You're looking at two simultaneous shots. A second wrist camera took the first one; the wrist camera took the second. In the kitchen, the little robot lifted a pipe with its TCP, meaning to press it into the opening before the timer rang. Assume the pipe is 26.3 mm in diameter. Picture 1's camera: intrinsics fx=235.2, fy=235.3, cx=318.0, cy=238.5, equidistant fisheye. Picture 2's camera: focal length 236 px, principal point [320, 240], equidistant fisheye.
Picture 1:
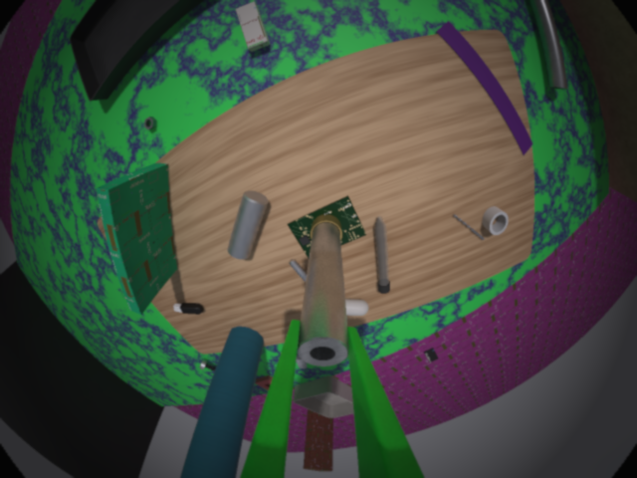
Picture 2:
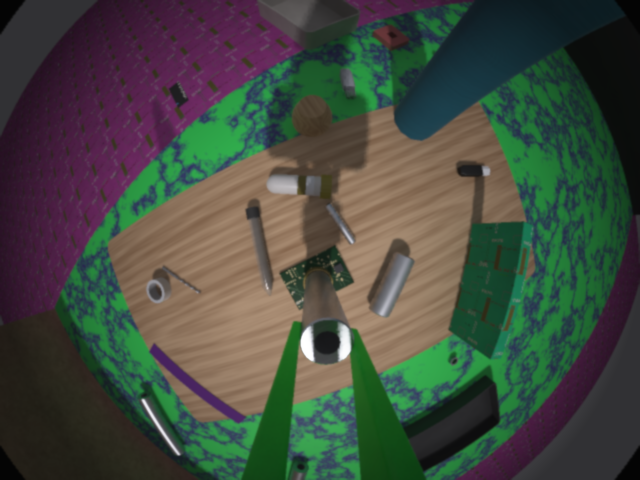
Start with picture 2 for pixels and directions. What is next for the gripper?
It's lined up and straight, so slide it straight in.
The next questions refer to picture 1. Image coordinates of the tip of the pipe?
[326, 235]
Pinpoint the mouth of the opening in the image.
[326, 235]
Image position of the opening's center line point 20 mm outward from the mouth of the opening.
[326, 245]
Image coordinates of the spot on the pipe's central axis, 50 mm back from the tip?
[325, 264]
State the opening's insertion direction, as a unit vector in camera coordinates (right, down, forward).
[0.04, -0.47, 0.88]
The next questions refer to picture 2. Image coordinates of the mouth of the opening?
[318, 283]
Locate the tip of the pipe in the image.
[318, 283]
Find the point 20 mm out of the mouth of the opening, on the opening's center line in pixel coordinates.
[318, 288]
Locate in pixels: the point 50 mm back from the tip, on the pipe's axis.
[320, 297]
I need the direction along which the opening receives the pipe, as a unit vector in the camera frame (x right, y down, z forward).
[-0.04, -0.03, 1.00]
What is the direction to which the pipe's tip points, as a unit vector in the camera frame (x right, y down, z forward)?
[-0.04, -0.04, 1.00]
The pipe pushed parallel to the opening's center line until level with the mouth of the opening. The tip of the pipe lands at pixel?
[318, 283]
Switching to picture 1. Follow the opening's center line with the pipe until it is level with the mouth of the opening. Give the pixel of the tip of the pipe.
[326, 235]
